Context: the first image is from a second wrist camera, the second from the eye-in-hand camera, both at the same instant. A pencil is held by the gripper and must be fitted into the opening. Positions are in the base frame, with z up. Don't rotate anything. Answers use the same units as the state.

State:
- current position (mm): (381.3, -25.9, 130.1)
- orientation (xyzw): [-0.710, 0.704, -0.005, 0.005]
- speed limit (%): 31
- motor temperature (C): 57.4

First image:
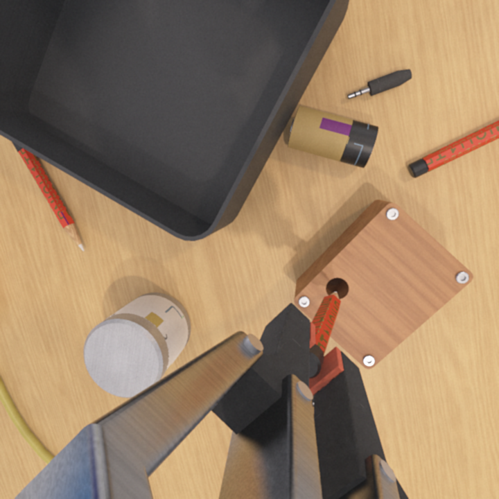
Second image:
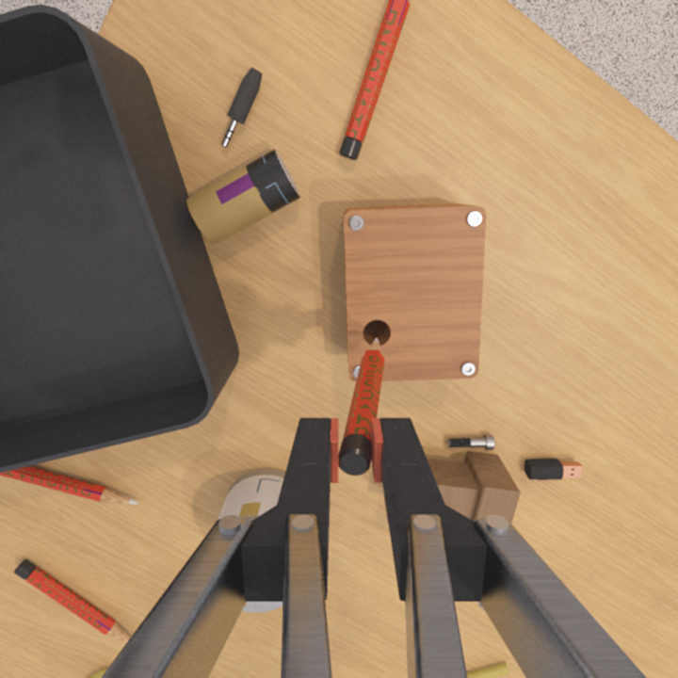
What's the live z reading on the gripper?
130.1
